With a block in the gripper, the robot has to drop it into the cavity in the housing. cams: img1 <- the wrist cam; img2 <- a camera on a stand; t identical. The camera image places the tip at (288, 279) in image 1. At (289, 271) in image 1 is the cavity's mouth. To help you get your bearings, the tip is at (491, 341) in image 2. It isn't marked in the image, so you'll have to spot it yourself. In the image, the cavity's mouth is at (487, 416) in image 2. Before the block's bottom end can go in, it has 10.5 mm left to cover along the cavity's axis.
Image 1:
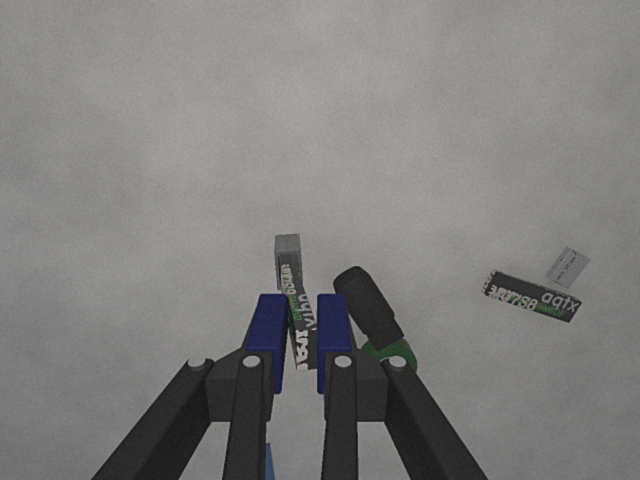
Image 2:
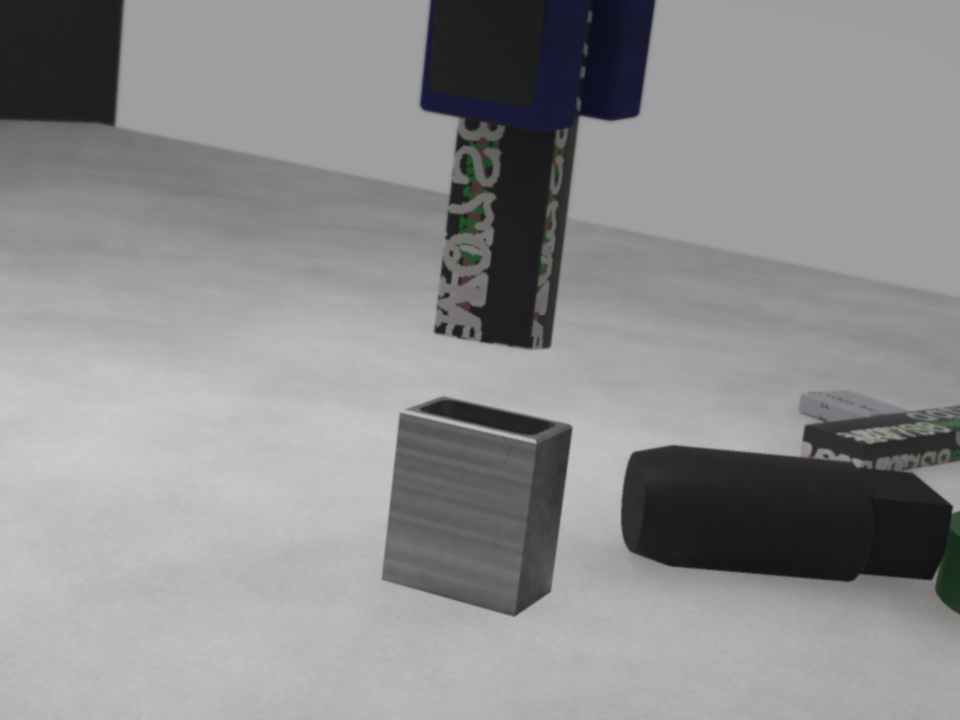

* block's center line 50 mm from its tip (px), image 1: (303, 337)
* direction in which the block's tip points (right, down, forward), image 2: [-0.12, 0.99, 0.10]
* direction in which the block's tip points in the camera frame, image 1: [-0.17, -0.29, 0.94]
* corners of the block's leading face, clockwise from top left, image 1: (280, 264), (296, 263), (296, 293), (281, 295)
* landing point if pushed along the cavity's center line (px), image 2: (483, 416)
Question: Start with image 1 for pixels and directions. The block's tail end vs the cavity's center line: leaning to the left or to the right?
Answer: right
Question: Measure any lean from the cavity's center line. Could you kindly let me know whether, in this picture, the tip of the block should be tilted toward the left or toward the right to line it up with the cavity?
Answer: The tip should be tilted toward the right.
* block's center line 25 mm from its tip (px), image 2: (514, 157)
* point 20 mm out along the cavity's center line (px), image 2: (504, 273)
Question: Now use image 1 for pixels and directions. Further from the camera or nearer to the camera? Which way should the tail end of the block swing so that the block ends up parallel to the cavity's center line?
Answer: further
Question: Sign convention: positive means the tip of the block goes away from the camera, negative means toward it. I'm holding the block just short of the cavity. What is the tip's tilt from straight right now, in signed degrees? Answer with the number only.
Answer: 3
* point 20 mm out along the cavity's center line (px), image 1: (289, 290)
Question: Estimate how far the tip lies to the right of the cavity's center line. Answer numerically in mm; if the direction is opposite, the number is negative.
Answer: -0.2
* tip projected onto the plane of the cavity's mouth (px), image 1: (288, 269)
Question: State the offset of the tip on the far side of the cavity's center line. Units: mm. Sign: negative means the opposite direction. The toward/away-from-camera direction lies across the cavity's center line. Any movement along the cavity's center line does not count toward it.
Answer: -0.6
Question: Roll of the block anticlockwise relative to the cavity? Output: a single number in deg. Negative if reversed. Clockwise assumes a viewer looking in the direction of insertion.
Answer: -3
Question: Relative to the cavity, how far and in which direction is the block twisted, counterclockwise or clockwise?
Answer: It's twisted 3° clockwise.
